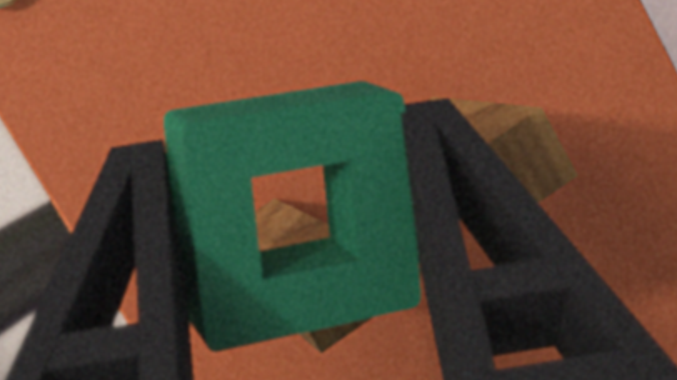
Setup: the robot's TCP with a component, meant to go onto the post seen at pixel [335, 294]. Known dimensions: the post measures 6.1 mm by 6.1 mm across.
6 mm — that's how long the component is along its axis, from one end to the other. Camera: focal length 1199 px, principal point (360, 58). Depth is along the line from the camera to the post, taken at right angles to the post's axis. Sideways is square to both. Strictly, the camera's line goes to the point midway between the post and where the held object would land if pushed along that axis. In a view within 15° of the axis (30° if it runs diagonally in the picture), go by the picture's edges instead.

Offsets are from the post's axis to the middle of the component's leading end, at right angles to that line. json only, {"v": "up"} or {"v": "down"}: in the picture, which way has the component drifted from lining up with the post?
{"v": "up"}

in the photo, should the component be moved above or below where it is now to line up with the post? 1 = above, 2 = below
2

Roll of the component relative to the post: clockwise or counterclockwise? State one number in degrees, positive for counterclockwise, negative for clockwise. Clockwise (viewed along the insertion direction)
-22.8

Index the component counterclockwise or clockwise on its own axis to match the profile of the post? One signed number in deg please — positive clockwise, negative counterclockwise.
-22.8

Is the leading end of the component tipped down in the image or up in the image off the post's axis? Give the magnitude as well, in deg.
3.6 degrees up

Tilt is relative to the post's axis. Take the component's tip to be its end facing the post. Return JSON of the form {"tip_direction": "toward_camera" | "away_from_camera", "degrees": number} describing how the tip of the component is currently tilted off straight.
{"tip_direction": "toward_camera", "degrees": 5.0}

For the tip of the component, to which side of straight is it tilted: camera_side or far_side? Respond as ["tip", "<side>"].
["tip", "camera_side"]

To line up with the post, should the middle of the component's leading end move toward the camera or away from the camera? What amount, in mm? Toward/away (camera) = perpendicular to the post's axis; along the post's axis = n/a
8 mm away

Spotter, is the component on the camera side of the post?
Yes

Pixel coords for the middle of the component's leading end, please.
(279, 199)

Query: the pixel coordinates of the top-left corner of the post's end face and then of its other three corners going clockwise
(278, 282), (350, 234), (391, 305), (321, 353)

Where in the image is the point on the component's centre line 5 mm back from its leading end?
(302, 216)

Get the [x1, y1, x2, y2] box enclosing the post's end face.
[278, 234, 391, 353]

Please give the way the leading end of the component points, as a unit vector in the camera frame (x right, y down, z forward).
[-0.35, -0.10, 0.93]

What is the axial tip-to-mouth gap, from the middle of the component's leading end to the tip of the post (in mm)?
3

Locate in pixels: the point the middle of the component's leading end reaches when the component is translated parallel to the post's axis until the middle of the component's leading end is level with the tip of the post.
(267, 193)
